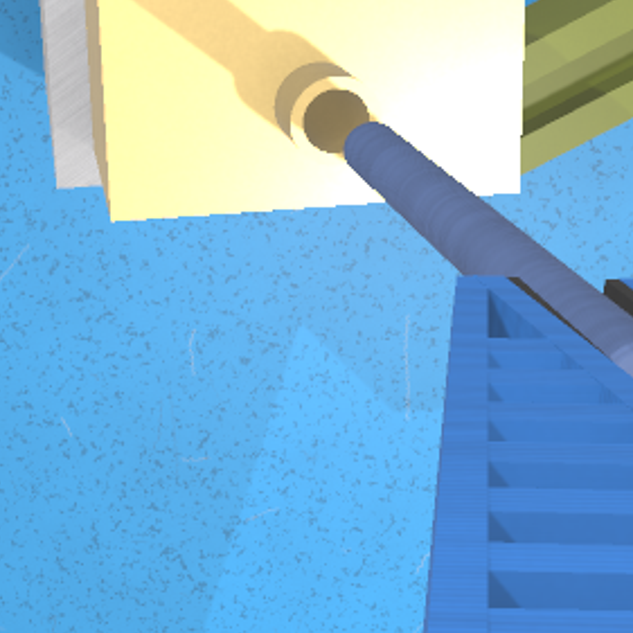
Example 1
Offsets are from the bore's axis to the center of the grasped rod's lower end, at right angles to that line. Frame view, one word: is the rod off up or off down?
down
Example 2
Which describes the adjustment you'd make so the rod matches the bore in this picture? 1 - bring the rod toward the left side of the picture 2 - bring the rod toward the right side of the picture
1
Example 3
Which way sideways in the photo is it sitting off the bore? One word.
right
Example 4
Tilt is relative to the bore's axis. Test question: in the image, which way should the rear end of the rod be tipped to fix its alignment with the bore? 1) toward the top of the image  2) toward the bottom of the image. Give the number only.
1
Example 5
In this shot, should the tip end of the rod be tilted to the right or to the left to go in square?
It should be tilted to the right.
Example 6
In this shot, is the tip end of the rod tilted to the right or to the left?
It's tilted to the left.
